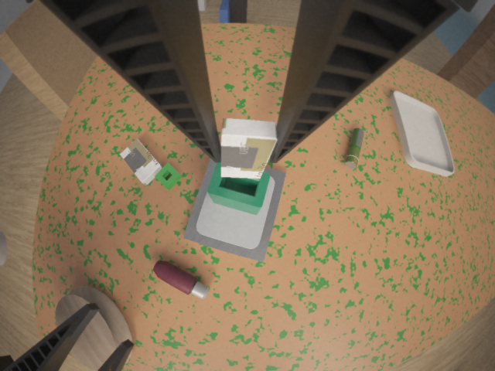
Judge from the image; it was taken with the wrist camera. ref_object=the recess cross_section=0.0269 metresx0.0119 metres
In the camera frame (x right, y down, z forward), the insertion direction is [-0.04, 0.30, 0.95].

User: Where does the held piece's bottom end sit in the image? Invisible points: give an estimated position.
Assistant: [240, 170]
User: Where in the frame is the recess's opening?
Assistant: [239, 183]
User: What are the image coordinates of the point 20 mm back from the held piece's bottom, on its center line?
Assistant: [243, 156]
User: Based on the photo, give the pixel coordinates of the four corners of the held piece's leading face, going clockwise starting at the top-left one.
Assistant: [222, 163], [258, 165], [258, 177], [222, 176]
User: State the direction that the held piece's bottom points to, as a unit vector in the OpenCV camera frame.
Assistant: [-0.12, 0.35, 0.93]
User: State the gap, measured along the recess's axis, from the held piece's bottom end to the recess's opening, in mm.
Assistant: 16.8
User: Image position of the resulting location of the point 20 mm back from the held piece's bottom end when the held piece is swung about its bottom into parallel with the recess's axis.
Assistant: [241, 158]
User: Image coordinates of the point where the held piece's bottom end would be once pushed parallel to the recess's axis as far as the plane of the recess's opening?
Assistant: [240, 178]
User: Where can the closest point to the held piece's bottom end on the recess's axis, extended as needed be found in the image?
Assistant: [239, 175]
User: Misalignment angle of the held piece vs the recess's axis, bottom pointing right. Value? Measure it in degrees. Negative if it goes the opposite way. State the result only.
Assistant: -4
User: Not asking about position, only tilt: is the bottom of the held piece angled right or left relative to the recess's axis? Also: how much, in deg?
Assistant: 4° left
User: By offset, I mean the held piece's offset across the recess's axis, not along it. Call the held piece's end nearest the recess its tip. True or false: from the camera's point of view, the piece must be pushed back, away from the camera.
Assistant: False
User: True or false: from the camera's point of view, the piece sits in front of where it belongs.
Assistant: False
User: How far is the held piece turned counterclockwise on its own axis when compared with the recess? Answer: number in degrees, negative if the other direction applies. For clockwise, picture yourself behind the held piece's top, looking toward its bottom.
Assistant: 15
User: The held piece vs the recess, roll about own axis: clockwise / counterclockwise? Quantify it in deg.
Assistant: 15° counterclockwise
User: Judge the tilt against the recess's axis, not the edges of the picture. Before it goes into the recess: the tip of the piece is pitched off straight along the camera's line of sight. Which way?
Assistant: Toward the lens
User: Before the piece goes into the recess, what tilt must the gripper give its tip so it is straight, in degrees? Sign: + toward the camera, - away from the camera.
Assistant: -4°
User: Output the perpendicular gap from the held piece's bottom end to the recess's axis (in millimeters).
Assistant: 3.4
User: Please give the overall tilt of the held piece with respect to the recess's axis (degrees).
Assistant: 6
